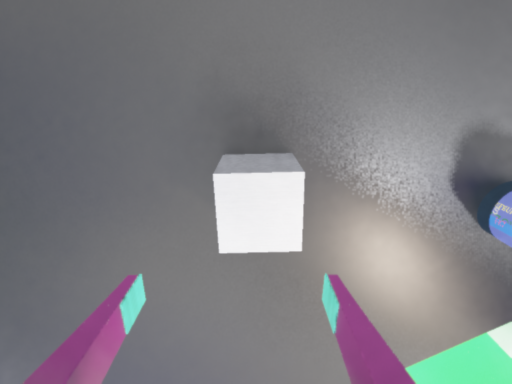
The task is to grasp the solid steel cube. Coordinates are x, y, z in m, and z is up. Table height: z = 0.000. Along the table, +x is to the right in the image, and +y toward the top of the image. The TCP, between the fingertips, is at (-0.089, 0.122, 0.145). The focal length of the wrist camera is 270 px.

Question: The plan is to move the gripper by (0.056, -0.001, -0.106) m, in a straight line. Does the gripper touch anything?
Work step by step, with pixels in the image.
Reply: Path of the gripper's tip: (233, 286) to (312, 200)
Height above the table: 0.145 m to 0.038 m
After 0.093 m, a finger hits the solid steel cube at (247, 203).
Answer: Yes.

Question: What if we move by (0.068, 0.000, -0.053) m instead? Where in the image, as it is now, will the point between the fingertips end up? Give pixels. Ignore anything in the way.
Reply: (348, 229)

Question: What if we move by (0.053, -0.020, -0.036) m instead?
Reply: (329, 273)

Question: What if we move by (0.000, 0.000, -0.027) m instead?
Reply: (237, 252)

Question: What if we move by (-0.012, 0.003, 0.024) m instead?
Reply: (193, 325)

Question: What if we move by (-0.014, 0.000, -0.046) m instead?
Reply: (215, 235)

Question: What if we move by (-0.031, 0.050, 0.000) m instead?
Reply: (148, 179)

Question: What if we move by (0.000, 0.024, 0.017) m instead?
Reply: (228, 262)

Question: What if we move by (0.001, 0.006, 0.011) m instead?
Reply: (234, 292)
